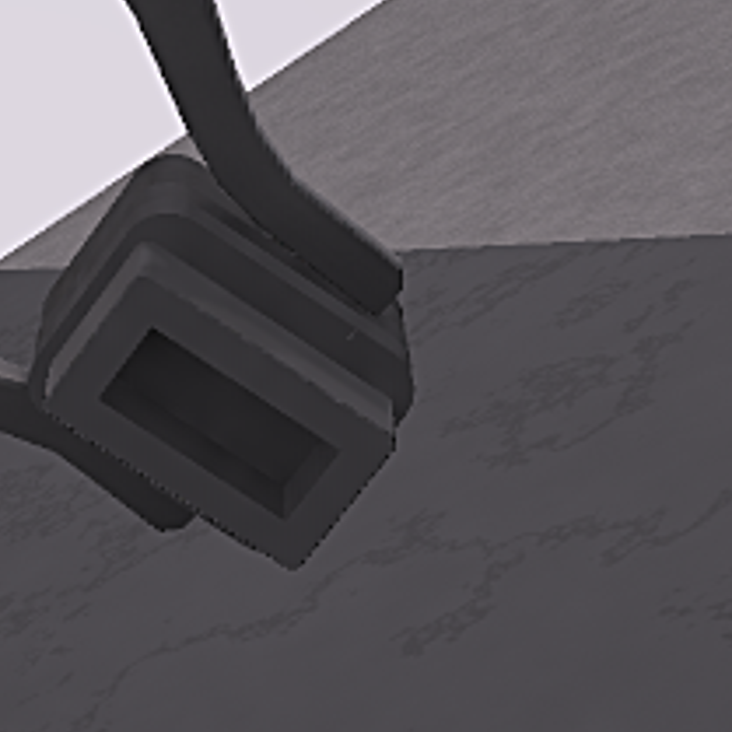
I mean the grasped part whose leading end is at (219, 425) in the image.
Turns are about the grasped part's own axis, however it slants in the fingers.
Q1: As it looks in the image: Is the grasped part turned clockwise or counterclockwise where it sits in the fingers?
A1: counterclockwise

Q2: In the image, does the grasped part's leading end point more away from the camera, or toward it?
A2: toward

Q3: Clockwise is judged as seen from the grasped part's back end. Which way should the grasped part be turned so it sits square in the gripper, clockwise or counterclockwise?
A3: counterclockwise

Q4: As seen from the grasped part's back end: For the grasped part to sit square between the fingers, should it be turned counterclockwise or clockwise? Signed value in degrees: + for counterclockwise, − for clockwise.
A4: 5
